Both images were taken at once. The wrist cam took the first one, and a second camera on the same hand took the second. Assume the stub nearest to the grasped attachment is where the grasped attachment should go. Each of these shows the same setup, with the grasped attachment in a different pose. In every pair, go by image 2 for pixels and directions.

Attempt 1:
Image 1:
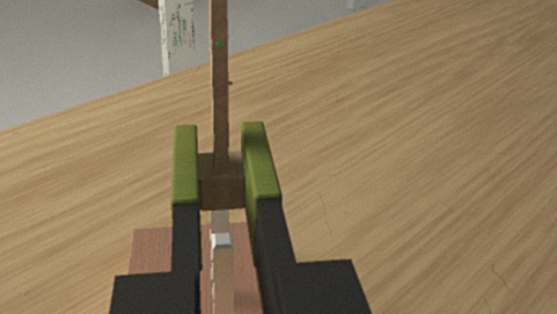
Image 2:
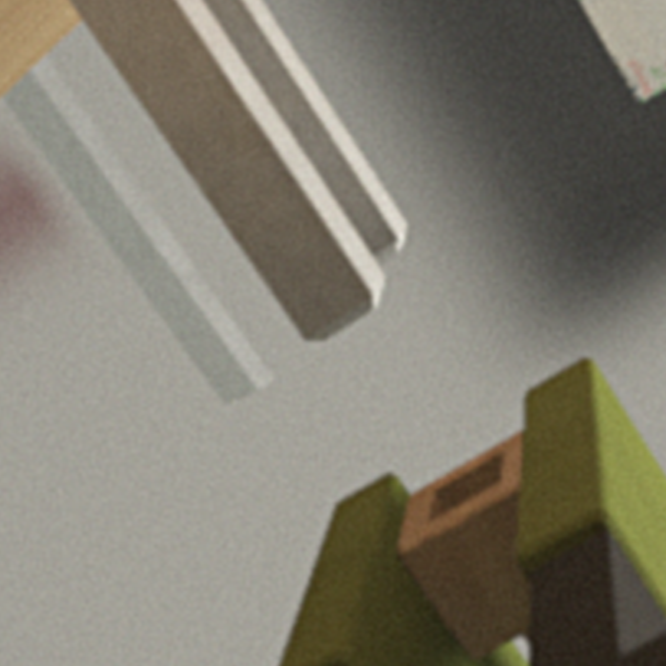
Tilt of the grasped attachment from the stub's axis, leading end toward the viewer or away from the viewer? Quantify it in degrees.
0 degrees
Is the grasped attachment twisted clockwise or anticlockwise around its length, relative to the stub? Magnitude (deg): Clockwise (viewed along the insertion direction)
0 degrees
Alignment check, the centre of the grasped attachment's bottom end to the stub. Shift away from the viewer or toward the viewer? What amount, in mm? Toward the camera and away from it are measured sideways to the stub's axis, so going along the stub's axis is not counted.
0.0 mm

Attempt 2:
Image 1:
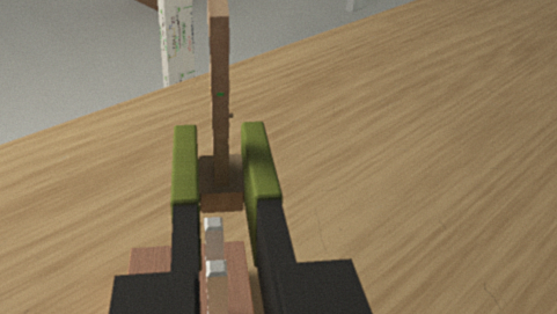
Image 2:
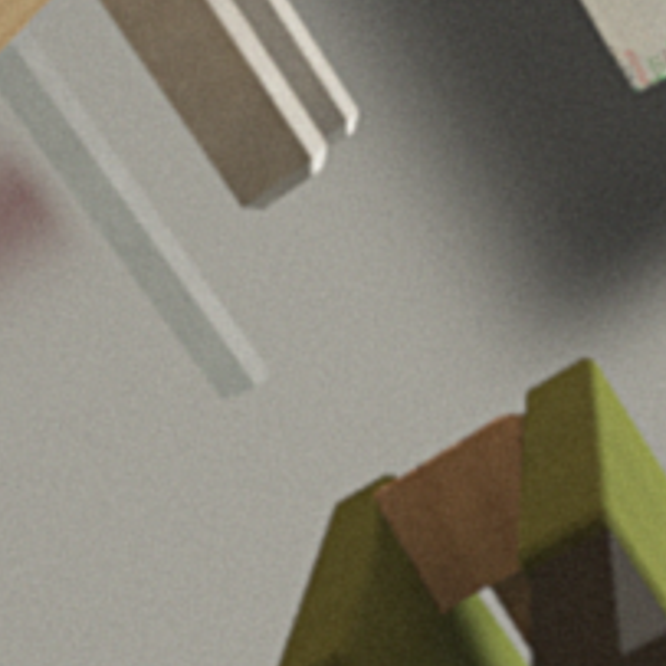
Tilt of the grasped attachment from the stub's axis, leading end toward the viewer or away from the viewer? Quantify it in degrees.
Away, 20 degrees
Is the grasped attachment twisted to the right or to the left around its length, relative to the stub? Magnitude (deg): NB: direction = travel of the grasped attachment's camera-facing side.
Right, 1 degree
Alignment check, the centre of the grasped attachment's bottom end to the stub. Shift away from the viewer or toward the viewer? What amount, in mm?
Toward, 4.7 mm
